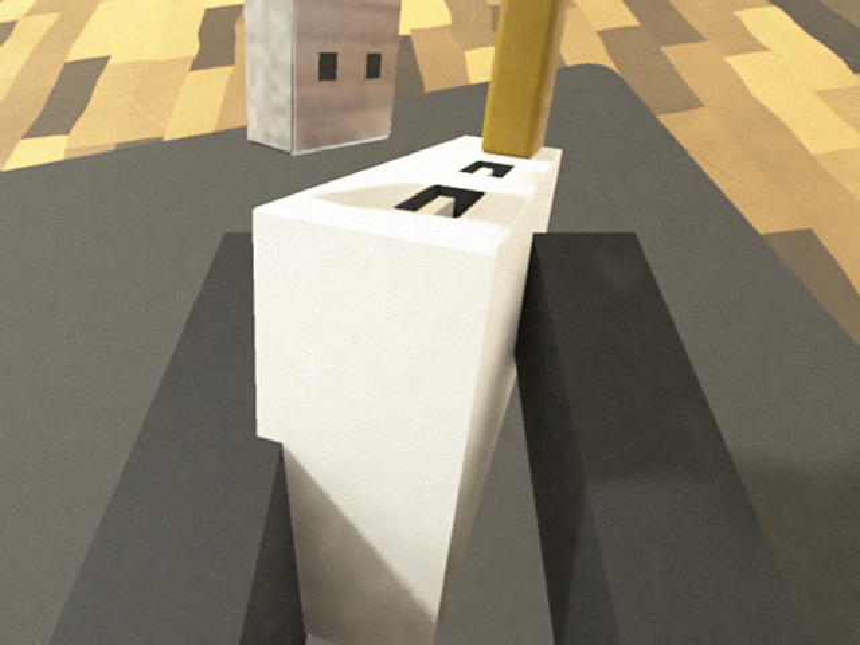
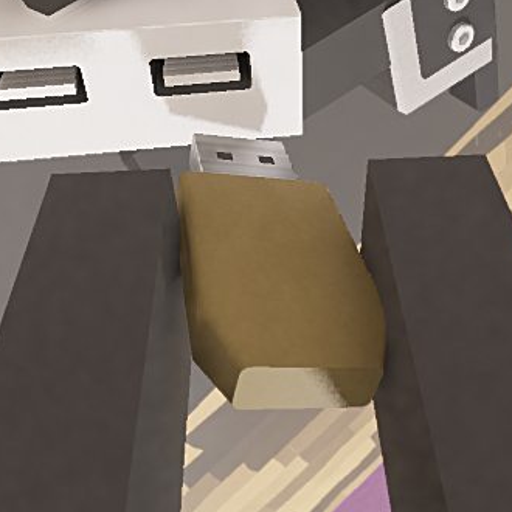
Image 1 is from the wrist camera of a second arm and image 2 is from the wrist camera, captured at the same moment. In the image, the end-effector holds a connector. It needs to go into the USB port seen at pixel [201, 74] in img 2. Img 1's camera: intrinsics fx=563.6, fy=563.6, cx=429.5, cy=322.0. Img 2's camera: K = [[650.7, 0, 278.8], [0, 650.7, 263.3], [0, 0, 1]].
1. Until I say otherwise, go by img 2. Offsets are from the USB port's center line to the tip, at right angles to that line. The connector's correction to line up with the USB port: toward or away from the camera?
Toward
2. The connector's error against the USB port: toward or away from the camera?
Away
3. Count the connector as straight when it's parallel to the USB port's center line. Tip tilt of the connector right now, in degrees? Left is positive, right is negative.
+5°
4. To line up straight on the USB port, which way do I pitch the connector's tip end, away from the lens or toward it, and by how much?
Toward the lens, 3°
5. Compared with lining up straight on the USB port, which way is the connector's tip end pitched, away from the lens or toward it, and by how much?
Away from the lens, 3°
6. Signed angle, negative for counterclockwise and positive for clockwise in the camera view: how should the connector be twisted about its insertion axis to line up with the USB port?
-15°
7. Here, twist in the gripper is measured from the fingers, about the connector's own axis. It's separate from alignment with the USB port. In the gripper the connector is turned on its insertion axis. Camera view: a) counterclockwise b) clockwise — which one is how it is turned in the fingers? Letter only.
b
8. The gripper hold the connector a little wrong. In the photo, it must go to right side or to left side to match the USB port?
Left side
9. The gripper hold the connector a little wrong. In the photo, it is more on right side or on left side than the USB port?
Right side
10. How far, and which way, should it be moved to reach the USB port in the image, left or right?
3.3 mm left
